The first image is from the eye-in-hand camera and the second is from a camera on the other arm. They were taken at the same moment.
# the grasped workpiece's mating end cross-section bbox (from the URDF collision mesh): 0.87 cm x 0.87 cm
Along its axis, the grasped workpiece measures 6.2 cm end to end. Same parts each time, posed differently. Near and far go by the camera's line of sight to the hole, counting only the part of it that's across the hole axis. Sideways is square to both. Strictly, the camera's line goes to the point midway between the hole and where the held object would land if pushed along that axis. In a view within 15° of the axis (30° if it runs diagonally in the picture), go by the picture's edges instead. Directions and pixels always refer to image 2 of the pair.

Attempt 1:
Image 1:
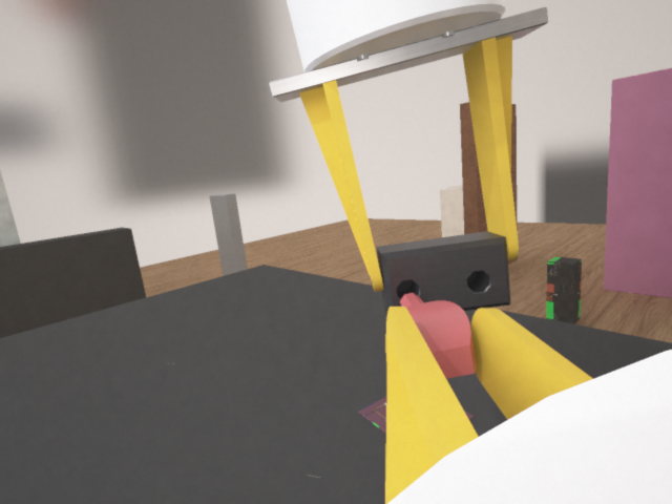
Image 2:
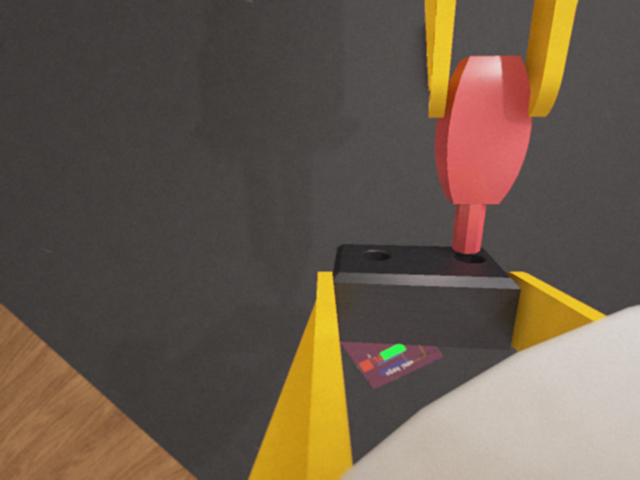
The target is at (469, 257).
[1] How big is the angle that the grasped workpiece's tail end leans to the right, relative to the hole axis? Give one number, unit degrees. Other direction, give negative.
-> 0
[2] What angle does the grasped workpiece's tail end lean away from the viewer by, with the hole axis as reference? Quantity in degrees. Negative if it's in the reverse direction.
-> 0
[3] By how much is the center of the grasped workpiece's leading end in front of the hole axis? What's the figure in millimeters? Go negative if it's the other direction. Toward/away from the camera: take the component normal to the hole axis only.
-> -4.7
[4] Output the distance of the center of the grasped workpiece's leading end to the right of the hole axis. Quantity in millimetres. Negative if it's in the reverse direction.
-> -1.6
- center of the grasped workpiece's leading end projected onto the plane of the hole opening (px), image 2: (465, 252)
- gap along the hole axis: 1.2 mm

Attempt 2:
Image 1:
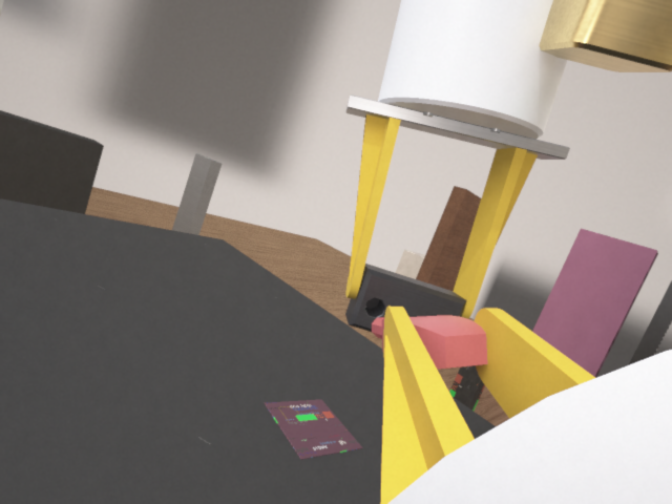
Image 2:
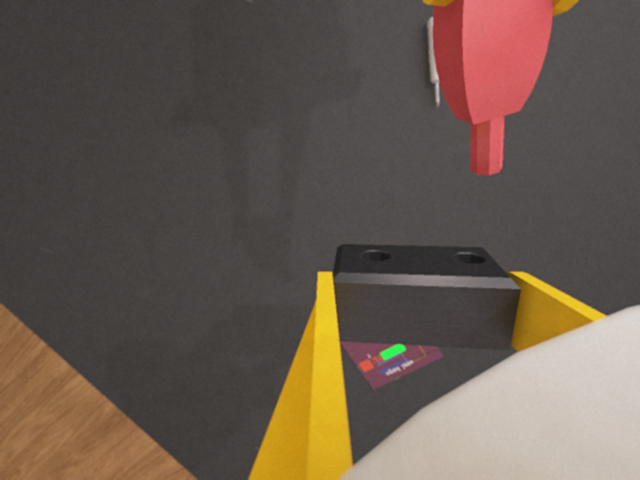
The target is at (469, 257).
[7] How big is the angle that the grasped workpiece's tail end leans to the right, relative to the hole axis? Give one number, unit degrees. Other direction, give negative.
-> -5
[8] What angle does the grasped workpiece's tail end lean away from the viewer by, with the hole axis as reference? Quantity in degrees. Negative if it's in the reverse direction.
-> -18
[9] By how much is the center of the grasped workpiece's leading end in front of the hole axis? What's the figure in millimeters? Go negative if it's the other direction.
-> -1.9
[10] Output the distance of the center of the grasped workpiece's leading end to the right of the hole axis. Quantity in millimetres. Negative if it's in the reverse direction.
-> 1.5
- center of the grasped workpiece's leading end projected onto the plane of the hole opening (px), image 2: (474, 256)
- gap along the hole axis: 30.2 mm

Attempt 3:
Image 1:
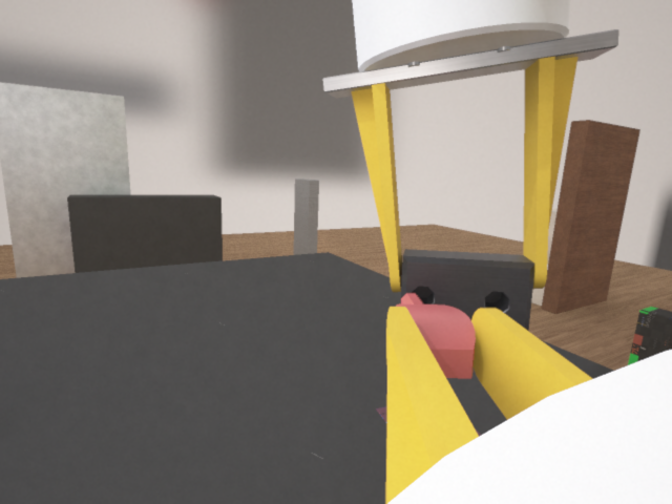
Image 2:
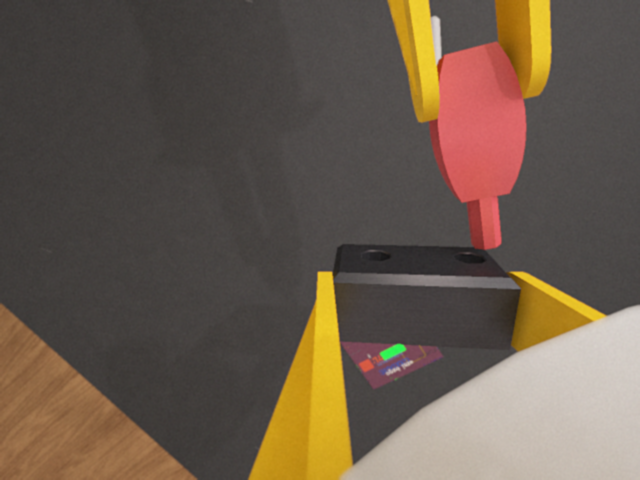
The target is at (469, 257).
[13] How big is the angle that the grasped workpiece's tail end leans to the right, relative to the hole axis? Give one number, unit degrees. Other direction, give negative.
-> -12
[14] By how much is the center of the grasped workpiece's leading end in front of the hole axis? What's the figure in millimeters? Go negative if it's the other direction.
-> -3.2
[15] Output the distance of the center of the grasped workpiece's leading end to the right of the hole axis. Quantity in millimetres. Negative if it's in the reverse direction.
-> 4.7
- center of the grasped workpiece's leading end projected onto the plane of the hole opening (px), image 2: (484, 256)
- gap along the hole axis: 4.4 mm

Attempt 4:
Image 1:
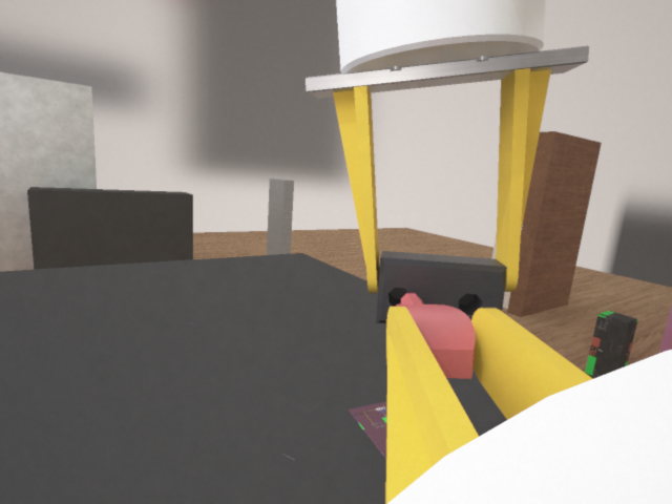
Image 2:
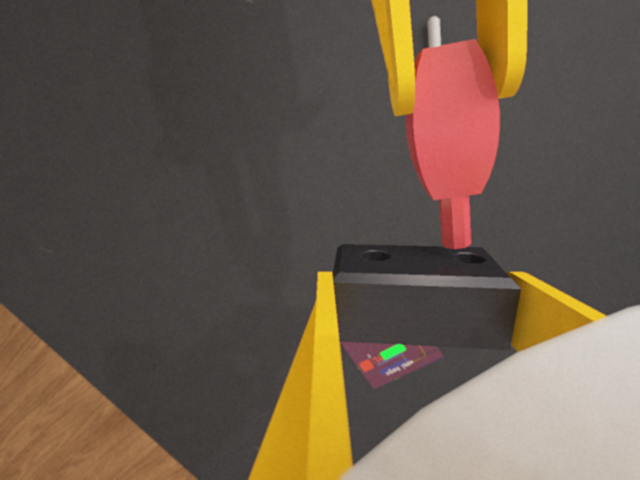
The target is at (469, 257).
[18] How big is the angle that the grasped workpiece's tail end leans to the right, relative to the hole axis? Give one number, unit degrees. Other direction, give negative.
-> -9
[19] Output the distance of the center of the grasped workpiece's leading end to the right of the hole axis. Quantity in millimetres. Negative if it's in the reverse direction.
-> -4.8
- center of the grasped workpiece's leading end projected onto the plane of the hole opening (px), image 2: (454, 257)
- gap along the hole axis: 4.7 mm

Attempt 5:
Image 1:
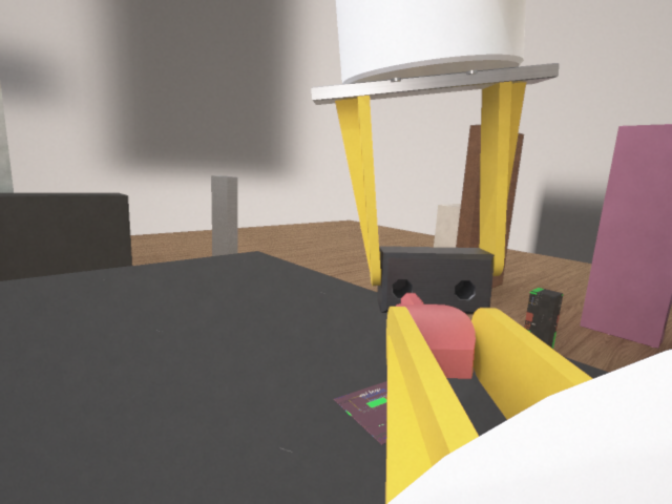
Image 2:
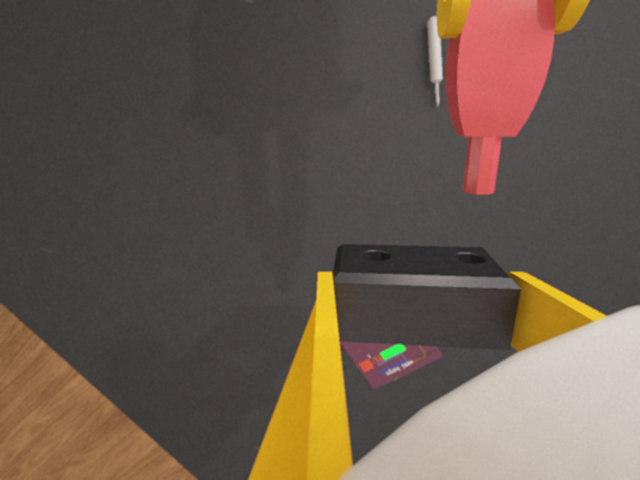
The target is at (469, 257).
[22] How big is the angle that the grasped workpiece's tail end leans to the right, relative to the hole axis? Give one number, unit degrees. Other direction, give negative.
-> 0
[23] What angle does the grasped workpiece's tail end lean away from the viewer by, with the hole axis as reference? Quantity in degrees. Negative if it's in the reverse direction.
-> 0
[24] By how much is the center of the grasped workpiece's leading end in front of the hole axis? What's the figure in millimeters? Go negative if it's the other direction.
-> 0.0
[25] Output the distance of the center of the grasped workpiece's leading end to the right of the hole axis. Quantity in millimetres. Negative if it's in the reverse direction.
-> 0.0
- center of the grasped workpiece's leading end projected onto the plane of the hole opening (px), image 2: (469, 257)
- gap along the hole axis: 23.1 mm

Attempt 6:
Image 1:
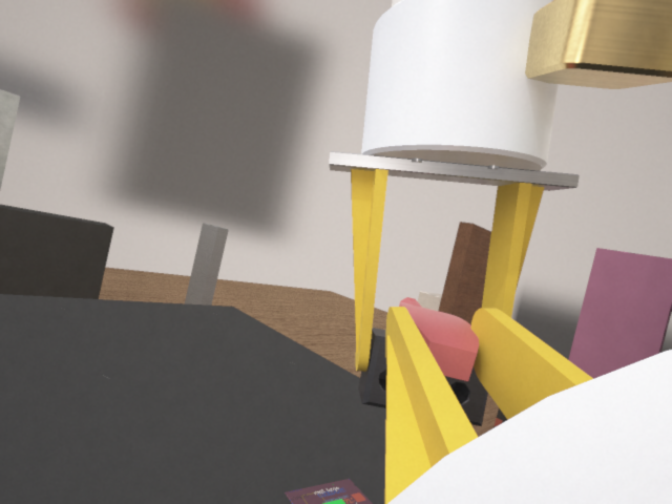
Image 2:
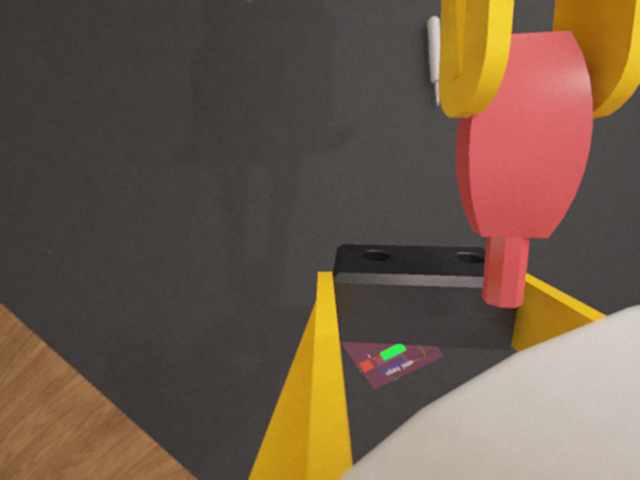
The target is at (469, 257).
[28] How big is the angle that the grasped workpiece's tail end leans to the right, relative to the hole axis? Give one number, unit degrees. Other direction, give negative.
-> -3
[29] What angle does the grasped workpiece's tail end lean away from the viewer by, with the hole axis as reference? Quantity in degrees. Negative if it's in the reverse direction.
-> 7
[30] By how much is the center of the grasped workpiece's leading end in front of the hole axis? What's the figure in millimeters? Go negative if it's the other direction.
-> 33.3
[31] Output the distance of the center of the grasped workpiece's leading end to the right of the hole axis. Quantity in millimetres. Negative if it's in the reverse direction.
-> 10.3
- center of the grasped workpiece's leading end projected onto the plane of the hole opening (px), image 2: (500, 306)
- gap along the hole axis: 1.5 mm
